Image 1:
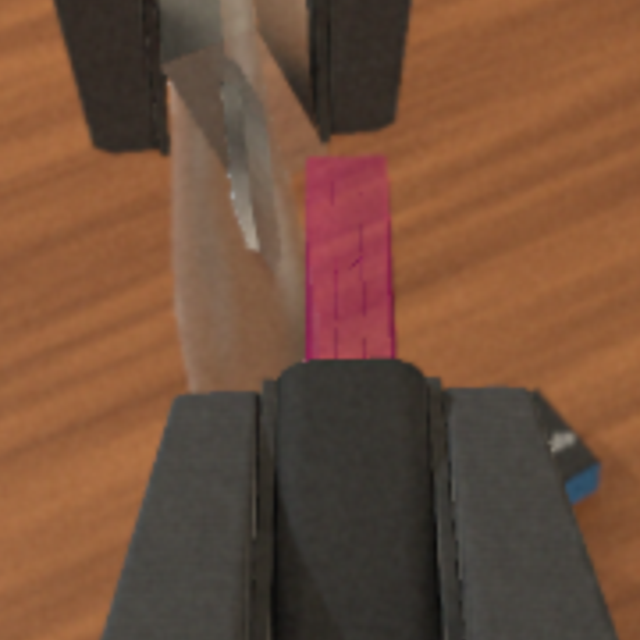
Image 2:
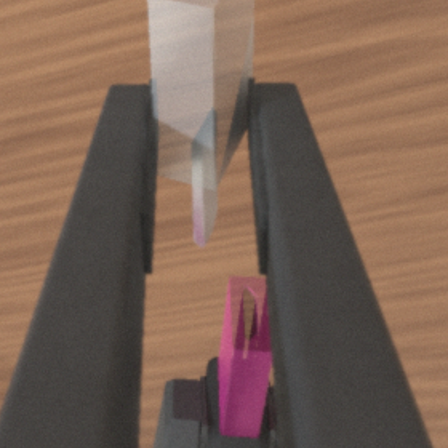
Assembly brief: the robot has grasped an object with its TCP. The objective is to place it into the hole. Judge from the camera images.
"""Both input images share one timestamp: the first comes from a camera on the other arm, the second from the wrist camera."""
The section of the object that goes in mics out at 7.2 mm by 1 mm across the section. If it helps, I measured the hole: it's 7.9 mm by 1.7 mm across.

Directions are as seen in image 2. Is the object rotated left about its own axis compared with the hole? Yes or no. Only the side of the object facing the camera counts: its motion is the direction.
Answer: yes
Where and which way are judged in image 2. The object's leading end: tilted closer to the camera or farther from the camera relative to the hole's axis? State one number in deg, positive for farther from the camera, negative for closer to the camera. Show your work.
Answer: If it were straight, the object would be seen about 44° from end-on
It's seen about 43° from end-on
Its rear end leans 44 - 43 = 1° closer to the camera, so its leading end points farther from the camera
Final answer: 1
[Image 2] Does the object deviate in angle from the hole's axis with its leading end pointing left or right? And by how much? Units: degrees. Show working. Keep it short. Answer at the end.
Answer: Leading end at (207, 237)
30 mm back along its center line: (204, 47)
If it were straight, that would be at (228, 46)
The difference has a component of 23.6 px left
At about 8.85 px/mm, that's 23.6 / 8.85 = 2.7 mm
Its rear end leans asin(2.7 / 30) = 5° that way, so its leading end points right
Final answer: right, 5°
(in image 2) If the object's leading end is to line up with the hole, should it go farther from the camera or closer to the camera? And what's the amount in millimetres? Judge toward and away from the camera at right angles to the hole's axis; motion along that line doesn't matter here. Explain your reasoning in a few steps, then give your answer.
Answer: Image 2: leading end at (207, 237), hole at (250, 312)
Image 1: leading end at (264, 265), hole at (347, 223)
Let g be the gap along the axis, d the offset away from image 2's camera, and s the offset to the right in image 2
s ≈ -6.6 mm
In image 2 it looks 7.8 mm out along the axis: 0.65 g + 0.76 d + 0.03 s = 7.8
In image 1 it looks -2.7 mm out along the axis: 0.68 g - 0.72 d + 0.1 s = -2.7
Solving: g = 4.3 mm, d = 6.9 mm
Final answer: closer, 6.9 mm
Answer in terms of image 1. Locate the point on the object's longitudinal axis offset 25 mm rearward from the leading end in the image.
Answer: (239, 34)
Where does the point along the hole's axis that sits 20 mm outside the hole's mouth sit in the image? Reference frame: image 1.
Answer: (343, 27)
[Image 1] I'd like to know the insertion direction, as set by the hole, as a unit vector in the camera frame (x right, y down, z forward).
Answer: [-0.01, 0.65, -0.76]
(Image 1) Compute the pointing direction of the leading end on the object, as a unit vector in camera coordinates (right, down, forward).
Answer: [0.08, 0.66, -0.75]
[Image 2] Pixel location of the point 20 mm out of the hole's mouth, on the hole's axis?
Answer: (269, 192)
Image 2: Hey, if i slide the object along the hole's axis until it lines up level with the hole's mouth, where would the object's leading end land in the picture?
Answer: (204, 261)
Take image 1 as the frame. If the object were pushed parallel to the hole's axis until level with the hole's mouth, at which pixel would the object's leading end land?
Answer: (262, 312)
